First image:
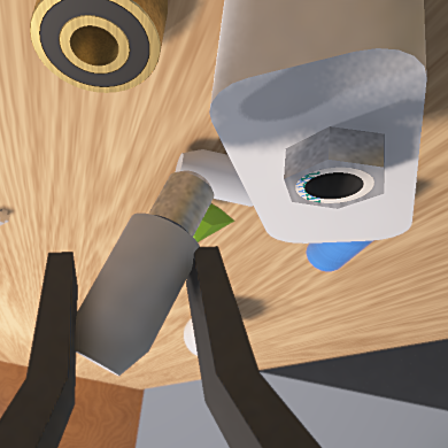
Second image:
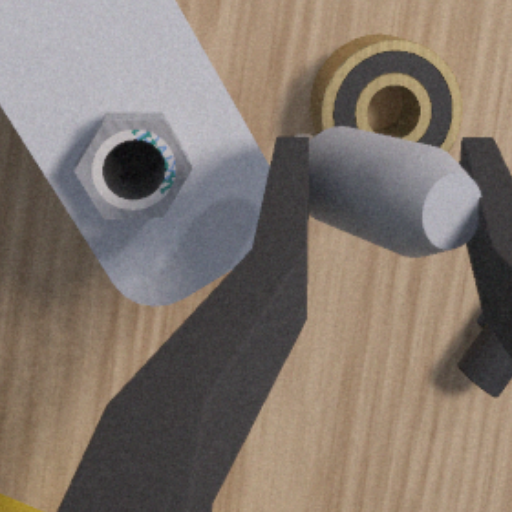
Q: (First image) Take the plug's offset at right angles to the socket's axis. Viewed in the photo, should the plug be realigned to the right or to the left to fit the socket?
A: Right

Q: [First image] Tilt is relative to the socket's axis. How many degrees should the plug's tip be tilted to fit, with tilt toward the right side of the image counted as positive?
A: -18°
